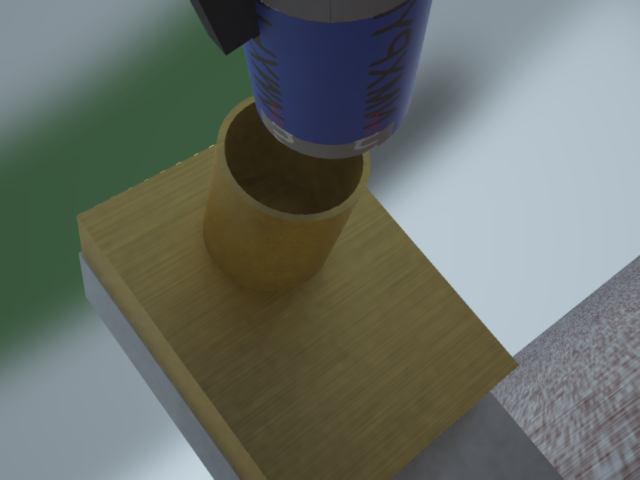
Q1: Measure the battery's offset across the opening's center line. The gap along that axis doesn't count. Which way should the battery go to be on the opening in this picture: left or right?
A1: left

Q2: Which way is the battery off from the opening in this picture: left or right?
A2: right

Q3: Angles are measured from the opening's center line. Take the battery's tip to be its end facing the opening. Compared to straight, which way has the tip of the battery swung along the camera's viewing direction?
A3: Away from the camera

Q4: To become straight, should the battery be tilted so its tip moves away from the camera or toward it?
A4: It should be tilted so its tip moves toward the camera.

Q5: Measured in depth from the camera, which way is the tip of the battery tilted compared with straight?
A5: Away from the camera

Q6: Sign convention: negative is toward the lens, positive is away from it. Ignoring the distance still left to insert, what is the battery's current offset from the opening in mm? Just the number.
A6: -4

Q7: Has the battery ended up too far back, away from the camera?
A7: No

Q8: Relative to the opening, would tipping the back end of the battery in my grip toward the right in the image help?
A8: Yes
